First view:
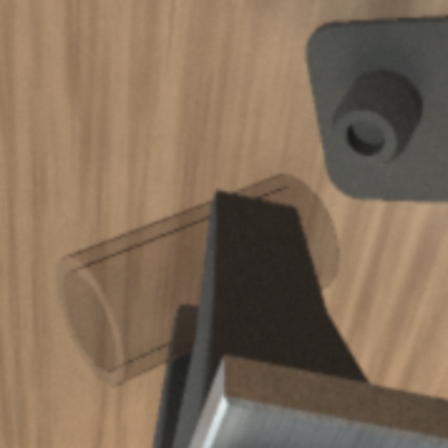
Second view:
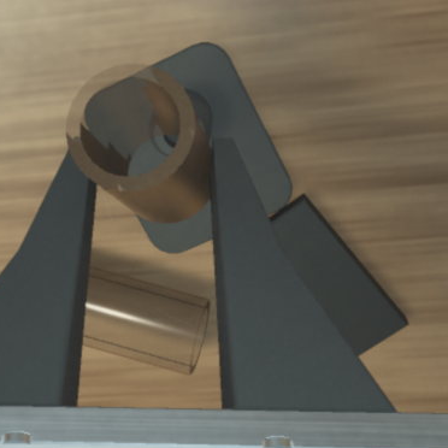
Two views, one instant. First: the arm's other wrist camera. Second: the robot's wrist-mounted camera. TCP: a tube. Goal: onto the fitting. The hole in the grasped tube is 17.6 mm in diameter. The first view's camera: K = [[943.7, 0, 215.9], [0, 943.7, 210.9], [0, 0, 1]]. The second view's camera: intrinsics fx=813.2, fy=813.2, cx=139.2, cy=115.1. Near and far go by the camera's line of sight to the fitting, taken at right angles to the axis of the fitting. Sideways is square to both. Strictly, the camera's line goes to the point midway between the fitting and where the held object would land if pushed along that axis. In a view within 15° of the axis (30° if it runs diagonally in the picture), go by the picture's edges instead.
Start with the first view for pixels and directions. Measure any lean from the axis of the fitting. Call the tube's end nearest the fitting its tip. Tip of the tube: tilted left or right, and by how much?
Right by 29°
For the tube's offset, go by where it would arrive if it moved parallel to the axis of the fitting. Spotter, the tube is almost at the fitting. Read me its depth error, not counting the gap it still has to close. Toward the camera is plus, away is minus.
-1 mm
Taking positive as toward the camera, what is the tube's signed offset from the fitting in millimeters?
-1 mm
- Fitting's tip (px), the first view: [365, 138]
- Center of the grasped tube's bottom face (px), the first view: [299, 231]
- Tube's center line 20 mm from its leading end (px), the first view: [210, 269]
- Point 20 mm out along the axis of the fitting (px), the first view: [335, 188]
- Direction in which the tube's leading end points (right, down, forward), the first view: [0.82, -0.32, 0.48]
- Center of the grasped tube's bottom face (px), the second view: [166, 173]
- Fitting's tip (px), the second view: [179, 133]
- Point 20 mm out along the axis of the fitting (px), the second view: [174, 158]
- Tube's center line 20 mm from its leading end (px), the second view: [152, 154]
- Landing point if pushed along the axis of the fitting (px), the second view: [176, 127]
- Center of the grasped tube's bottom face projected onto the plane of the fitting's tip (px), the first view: [356, 138]
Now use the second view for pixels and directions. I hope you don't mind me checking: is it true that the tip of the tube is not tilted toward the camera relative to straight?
Yes
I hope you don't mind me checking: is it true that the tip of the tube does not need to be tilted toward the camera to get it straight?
No
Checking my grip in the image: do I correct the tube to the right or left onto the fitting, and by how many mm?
Right, 1 mm
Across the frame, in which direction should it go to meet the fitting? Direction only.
right
